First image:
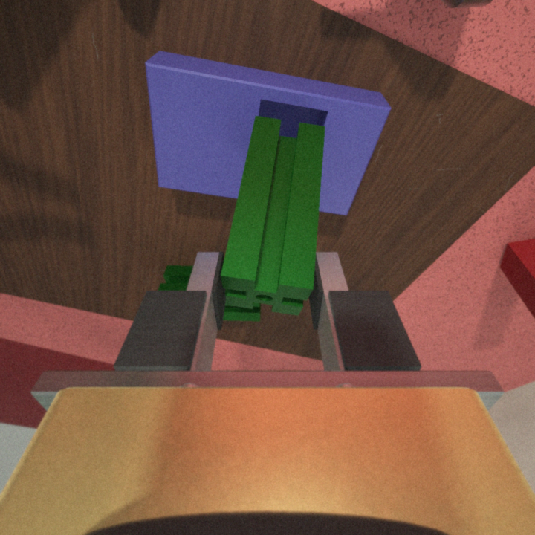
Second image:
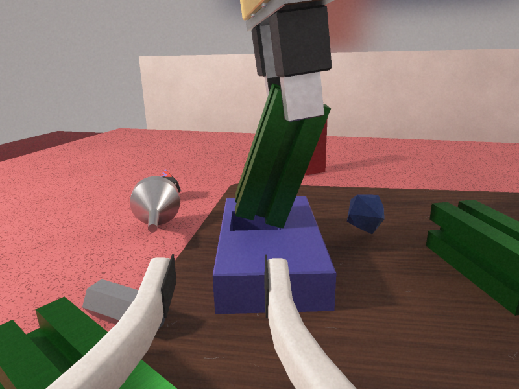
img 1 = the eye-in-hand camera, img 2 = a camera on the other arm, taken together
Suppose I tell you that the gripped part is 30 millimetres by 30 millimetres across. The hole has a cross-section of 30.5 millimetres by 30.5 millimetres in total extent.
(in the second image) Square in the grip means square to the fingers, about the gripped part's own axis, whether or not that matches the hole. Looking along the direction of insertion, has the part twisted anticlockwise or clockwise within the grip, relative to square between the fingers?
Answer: clockwise
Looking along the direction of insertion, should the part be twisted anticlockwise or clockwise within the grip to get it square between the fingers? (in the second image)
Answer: anticlockwise
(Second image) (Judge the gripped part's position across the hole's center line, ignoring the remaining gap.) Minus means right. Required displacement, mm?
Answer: 2 mm
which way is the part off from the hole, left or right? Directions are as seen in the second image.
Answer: right
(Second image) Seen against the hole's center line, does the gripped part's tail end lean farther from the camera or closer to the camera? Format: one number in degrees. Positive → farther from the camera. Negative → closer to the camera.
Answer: -3
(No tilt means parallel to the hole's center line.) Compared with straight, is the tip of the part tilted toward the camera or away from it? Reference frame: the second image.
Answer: The tip is tilted 3° away from the camera.
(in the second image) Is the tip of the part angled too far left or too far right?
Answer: Too far left
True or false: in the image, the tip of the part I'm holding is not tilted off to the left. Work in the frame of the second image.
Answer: False
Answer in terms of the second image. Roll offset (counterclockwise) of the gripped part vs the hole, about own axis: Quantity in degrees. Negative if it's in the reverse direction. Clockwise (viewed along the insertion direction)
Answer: 3
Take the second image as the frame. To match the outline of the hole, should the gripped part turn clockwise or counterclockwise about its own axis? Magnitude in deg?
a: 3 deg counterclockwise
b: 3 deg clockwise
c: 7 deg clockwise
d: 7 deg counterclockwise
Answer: b
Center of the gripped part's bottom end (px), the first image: (286, 148)
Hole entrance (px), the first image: (287, 139)
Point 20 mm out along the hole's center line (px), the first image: (288, 158)
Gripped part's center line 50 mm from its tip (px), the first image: (272, 239)
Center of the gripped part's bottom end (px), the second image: (257, 211)
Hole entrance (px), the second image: (255, 219)
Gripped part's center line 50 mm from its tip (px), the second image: (285, 136)
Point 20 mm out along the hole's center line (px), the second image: (254, 190)
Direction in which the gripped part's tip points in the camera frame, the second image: [-0.32, 0.88, 0.35]
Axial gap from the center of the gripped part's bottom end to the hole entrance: 6 mm
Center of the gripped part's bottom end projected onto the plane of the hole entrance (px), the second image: (258, 220)
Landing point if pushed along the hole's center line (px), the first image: (285, 142)
